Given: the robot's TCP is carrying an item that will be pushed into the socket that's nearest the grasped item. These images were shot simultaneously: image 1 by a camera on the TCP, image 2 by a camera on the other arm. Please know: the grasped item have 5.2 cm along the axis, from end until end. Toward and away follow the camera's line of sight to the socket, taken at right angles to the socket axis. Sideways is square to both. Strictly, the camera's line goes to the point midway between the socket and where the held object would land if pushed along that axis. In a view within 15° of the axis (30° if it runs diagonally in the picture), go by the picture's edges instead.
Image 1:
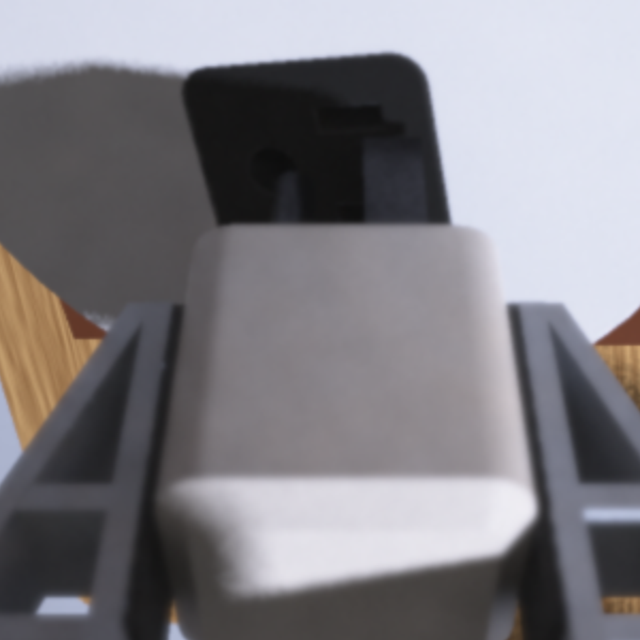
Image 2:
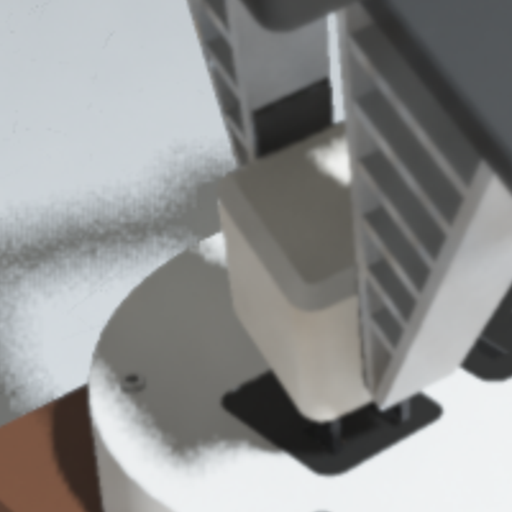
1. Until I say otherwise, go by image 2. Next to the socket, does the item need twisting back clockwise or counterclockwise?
counterclockwise
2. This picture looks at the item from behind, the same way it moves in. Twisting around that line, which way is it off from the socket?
Clockwise.
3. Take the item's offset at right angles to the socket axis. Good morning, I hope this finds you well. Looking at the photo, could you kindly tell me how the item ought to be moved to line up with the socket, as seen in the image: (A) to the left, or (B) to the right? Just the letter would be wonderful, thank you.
A
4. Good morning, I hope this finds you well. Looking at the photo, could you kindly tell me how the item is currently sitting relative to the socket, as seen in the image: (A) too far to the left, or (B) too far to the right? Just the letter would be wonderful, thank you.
B
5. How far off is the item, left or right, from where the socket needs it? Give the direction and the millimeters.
2.6 mm right
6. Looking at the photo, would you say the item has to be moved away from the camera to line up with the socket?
Yes
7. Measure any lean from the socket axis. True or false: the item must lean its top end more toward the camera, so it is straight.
False
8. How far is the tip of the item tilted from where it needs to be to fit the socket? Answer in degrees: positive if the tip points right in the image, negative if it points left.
+2°
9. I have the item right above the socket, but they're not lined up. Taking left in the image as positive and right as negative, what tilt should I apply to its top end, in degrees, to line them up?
-2°
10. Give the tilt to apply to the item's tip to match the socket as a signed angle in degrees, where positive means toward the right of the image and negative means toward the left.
-2°
